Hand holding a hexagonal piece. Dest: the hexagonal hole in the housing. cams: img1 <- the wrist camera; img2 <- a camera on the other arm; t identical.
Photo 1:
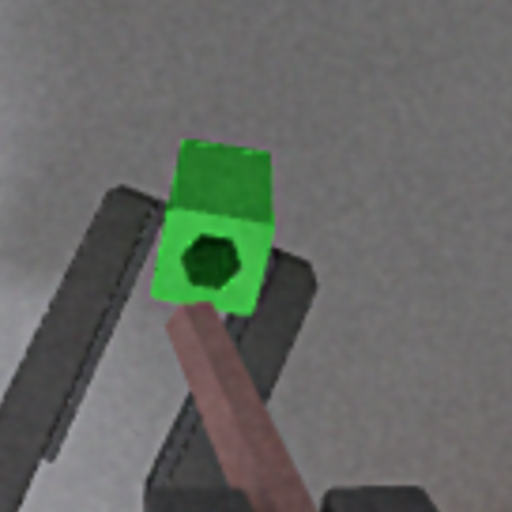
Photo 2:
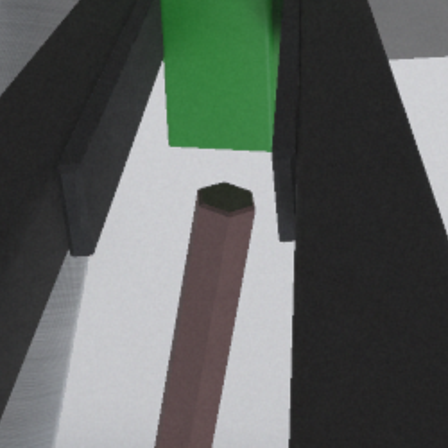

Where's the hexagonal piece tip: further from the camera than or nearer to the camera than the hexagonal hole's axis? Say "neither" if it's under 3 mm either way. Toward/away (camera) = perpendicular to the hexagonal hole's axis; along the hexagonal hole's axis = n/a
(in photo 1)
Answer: further

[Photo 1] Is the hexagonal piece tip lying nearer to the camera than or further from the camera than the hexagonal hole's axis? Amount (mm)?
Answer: further, 6.0 mm

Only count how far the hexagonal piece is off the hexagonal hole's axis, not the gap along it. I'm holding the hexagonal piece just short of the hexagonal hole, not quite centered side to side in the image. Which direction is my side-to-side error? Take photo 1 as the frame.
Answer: Leftward.

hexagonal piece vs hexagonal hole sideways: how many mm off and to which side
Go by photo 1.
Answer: 1.4 mm, left

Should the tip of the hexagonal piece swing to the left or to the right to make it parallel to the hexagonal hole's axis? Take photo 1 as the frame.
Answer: right

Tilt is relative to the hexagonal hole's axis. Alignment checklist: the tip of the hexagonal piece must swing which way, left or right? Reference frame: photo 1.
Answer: right

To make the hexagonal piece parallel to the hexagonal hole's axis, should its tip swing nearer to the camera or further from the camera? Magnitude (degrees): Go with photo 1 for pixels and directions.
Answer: further, 1°
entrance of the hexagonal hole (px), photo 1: [211, 262]
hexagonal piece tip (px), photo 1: [193, 324]
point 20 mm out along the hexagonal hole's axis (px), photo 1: [205, 325]
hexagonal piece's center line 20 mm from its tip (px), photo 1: [227, 398]
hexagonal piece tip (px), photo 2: [227, 196]
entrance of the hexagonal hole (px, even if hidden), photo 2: [236, 128]
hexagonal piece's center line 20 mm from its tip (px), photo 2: [199, 352]
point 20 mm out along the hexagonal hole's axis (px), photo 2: [244, 288]
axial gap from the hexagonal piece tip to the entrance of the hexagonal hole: 5.3 mm
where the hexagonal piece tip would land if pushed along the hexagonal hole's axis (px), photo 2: [224, 150]
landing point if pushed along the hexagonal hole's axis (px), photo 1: [195, 308]

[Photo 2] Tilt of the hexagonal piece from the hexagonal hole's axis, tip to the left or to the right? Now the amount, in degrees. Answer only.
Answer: right, 11°

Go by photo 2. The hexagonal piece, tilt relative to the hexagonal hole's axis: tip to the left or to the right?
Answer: right

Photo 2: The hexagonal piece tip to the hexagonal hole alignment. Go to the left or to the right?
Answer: right

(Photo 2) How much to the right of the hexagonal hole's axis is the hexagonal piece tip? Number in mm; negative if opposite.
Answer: -1.4
